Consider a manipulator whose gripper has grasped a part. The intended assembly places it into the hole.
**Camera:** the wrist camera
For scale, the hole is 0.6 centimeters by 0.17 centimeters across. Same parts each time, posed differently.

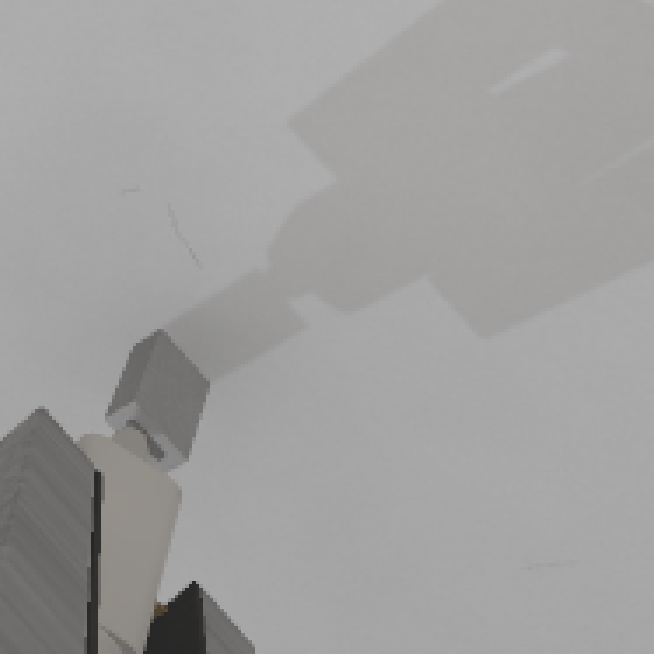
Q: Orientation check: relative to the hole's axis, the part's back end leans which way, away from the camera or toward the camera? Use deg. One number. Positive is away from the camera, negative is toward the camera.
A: +1
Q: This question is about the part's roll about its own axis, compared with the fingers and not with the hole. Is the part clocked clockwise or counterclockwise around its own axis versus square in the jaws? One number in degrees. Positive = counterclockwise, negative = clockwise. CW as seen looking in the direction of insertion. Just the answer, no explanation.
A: +20
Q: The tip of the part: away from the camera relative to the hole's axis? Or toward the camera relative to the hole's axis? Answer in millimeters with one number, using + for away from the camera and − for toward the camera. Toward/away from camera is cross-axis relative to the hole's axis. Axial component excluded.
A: -0.8
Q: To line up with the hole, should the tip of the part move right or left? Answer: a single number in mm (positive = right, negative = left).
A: +1.4
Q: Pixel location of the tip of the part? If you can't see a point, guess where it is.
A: (136, 430)

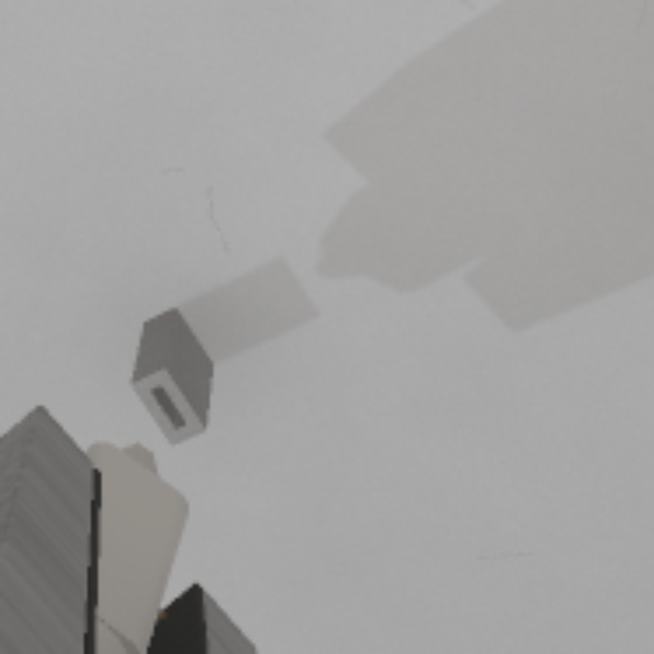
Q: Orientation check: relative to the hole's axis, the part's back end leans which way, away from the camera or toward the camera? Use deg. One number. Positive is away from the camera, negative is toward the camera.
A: +2
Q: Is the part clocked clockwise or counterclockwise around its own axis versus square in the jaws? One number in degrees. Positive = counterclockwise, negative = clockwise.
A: +19
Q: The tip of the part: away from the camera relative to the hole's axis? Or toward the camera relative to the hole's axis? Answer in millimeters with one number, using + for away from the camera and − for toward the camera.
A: +1.3
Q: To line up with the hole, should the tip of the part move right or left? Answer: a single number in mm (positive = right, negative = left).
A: +2.0
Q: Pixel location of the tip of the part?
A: (144, 448)

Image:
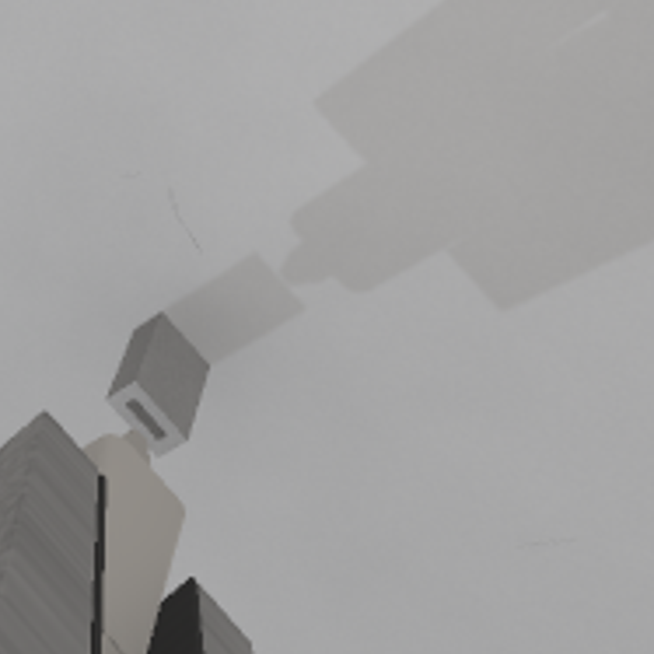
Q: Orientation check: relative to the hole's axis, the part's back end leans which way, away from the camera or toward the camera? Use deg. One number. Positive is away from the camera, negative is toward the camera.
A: 0
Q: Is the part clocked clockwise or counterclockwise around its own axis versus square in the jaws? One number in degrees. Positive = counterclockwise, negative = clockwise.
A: 0
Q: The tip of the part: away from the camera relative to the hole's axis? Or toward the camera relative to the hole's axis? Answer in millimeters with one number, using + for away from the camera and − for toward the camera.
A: 0.0
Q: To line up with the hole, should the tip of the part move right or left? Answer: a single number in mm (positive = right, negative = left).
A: 0.0
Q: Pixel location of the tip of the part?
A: (140, 435)

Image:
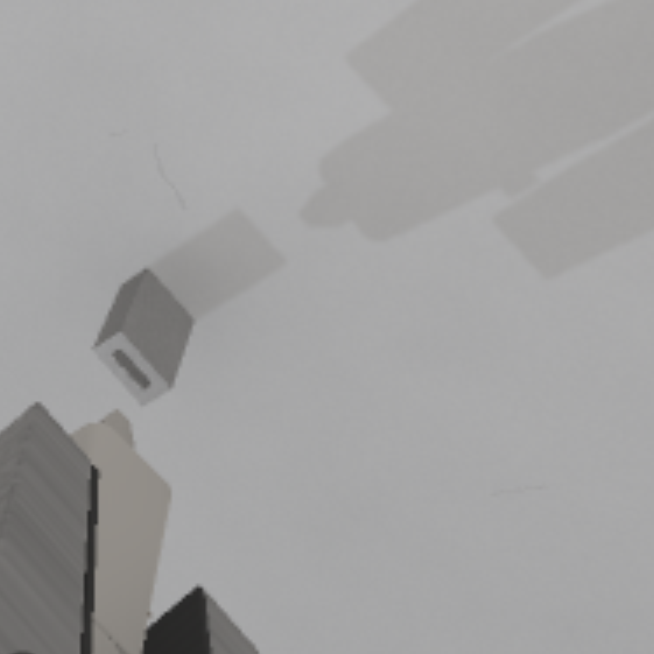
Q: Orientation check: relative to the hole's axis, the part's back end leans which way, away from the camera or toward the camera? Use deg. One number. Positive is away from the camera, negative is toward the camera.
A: +3
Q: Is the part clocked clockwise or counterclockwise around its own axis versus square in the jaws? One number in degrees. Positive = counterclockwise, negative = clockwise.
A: 0
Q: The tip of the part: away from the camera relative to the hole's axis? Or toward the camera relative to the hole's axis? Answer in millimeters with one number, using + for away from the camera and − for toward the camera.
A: +0.6
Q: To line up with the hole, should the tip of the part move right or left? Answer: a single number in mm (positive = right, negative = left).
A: -1.0
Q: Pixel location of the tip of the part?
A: (122, 415)

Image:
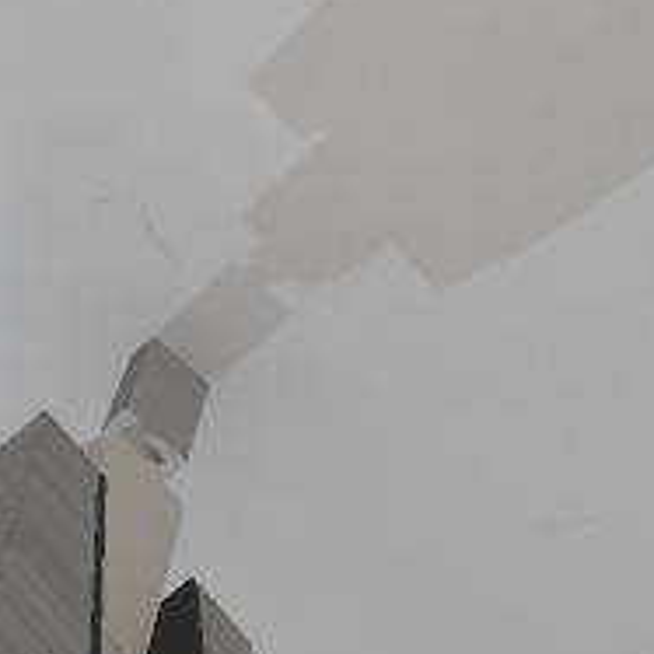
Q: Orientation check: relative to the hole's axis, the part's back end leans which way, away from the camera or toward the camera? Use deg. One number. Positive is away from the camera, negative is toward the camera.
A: +1
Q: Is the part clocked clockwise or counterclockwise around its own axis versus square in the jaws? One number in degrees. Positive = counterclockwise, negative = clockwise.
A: 0
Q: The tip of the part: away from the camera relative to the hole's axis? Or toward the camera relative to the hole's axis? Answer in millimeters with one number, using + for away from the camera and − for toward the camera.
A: -2.0
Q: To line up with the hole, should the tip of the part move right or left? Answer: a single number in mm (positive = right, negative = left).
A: +1.0
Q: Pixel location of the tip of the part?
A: (139, 432)
